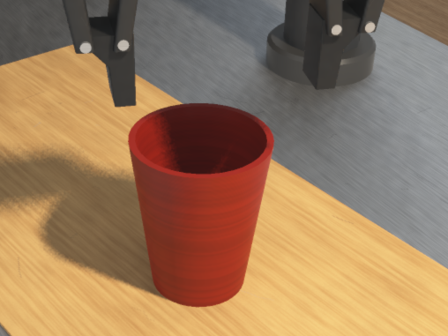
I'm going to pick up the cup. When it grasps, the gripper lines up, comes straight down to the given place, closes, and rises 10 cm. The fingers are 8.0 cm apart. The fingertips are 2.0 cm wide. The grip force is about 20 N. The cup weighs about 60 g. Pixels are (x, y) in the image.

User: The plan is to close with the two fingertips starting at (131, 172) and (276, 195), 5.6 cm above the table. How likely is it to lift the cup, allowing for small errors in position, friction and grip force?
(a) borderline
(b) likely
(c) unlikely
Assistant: b
